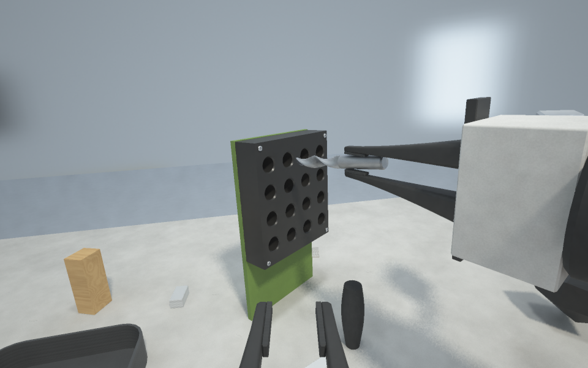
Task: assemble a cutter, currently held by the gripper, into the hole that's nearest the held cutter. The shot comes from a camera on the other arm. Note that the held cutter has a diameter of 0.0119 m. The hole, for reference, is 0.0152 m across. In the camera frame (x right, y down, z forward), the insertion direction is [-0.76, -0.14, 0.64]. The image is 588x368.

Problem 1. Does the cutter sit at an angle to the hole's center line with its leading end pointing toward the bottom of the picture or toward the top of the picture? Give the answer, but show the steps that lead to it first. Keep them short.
Leading end at [299, 161]
50 mm back along its center line: [337, 161]
If it were straight, that would be at [341, 166]
The difference has a component of 4.4 px toward the top of the picture
At about 1.12 px/mm, that's 4.4 / 1.12 = 3.9 mm
Its tail end leans asin(3.9 / 50) = 4° that way, so its leading end points toward the bottom of the picture
Answer: down
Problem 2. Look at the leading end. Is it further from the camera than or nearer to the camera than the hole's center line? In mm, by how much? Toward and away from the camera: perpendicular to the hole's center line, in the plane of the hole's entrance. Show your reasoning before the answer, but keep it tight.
Leading end at [299, 161], hole at [288, 159]
Gap along the axis ≈ 19.2 mm
Pushed straight in, it lands at [285, 159]
Its miss has a component of 2.9 px nearer to the camera
Scale that way ≈ 0.63 px/mm
Offset = 2.9 / 0.63 = 4.6 mm
Answer: 4.6 mm nearer
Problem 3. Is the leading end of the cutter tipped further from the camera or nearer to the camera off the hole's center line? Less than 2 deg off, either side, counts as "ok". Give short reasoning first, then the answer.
Leading end at [299, 161]
50 mm back along its center line: [337, 161]
If it were straight, that would be at [341, 166]
The difference has a component of 3.9 px nearer to the camera
At about 0.6 px/mm, that's 3.9 / 0.6 = 6.5 mm
Its tail end leans asin(6.5 / 50) = 7° that way, so its leading end points further from the camera
Answer: further
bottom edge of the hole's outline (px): [287, 167]
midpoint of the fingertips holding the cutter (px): [346, 161]
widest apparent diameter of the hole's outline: 14 px
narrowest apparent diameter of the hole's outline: 9 px
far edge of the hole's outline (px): [292, 160]
